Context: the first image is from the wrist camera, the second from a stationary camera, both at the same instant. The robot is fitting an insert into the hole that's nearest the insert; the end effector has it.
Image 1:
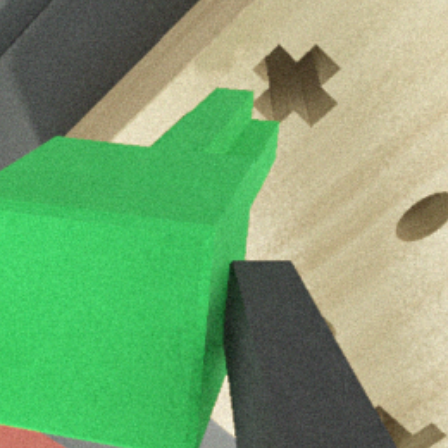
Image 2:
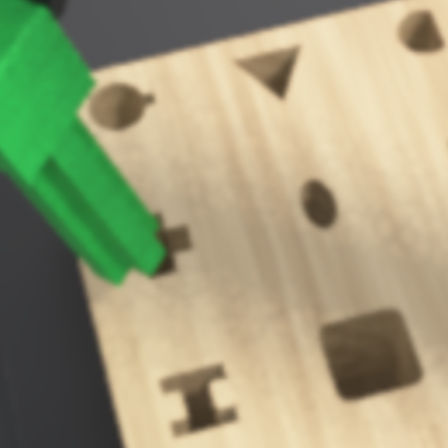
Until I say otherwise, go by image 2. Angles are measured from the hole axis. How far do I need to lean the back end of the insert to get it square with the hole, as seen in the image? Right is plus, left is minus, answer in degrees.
14°

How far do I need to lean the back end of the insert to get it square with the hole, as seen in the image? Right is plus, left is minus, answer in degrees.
14°

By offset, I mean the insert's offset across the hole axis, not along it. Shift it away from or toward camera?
Away

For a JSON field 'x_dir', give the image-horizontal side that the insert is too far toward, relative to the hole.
left

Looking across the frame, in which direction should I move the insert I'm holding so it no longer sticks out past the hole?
To the right.

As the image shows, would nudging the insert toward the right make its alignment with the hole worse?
No
